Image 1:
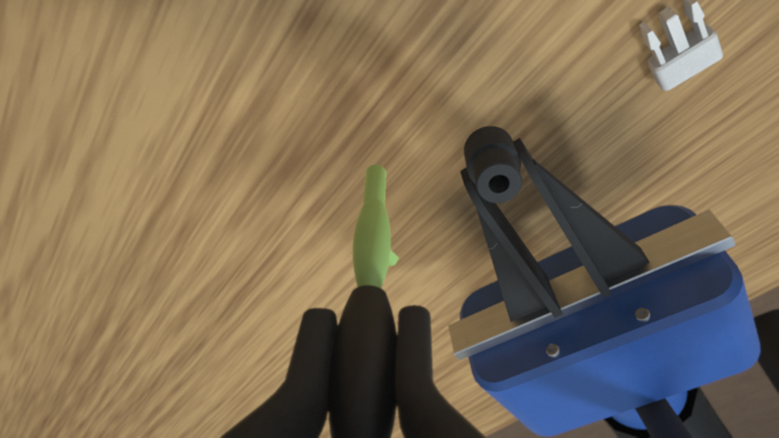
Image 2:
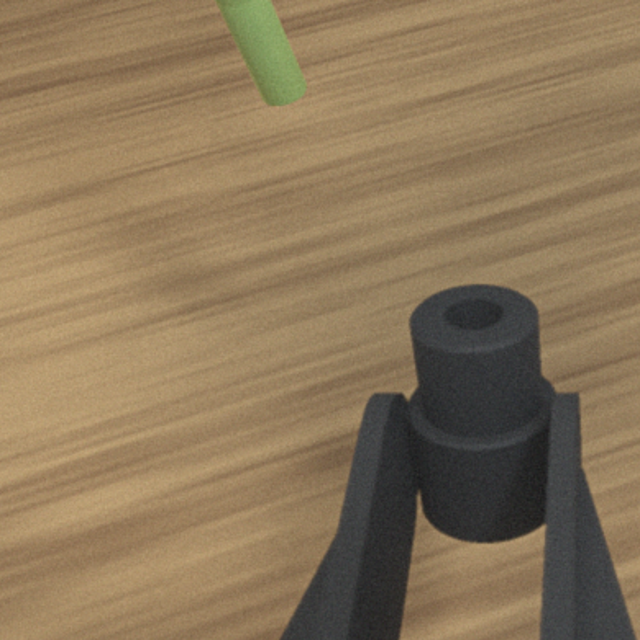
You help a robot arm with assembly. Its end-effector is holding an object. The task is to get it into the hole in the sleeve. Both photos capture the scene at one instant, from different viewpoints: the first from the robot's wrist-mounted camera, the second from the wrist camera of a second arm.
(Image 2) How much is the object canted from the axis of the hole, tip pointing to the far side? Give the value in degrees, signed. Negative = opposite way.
12
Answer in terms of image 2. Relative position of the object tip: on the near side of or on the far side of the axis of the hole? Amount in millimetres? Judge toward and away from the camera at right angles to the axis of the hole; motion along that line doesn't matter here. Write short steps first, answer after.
Image 2: tip at (285, 92), hole at (473, 314)
Image 1: tip at (375, 172), hole at (499, 184)
Let g be the gap along the axis, d the offset away from image 2's camera, and s the offset to the right in image 2
s ≈ -15.6 mm
In image 2 it looks 25.9 mm out along the axis: 0.86 g + 0.51 d + 0.04 s = 25.9
In image 1 it looks -11.8 mm out along the axis: 0.48 g - 0.78 d - 0.39 s = -11.8
Solving: g = 12.6 mm, d = 30.7 mm
Answer: 30.7 mm to the far side
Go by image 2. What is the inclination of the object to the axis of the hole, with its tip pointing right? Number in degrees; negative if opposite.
11
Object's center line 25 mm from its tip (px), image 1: (371, 250)
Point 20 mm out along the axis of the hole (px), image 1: (510, 222)
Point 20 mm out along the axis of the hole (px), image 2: (454, 116)
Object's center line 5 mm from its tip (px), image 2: (266, 52)
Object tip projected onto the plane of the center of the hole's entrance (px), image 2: (305, 198)
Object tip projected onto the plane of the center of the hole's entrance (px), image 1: (379, 151)
